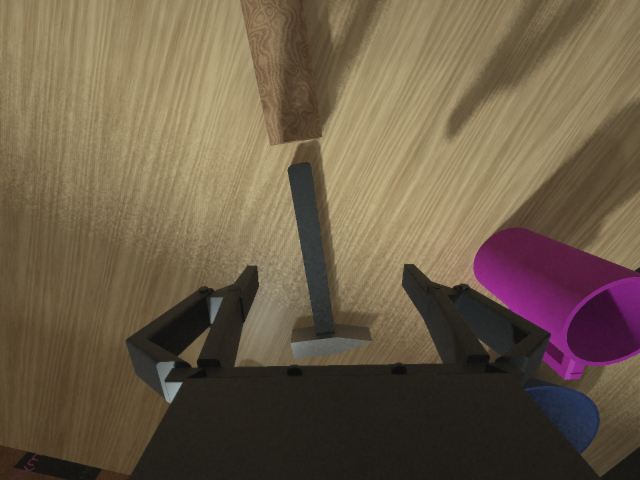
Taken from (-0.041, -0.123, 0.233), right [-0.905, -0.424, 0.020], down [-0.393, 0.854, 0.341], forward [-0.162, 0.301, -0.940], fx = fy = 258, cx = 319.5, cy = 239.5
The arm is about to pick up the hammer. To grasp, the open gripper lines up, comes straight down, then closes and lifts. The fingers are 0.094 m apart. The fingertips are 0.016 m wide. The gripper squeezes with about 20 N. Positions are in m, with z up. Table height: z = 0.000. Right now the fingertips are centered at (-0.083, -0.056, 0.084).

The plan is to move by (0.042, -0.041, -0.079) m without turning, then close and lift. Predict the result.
It swings in the fingers, since they grip too far from its center of mass.

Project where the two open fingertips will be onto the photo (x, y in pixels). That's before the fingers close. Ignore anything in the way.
(247, 176) and (356, 175)

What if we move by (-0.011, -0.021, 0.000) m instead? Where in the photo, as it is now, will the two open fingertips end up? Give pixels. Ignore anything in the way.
(286, 256) and (434, 255)

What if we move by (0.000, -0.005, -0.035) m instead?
(269, 249) and (391, 248)
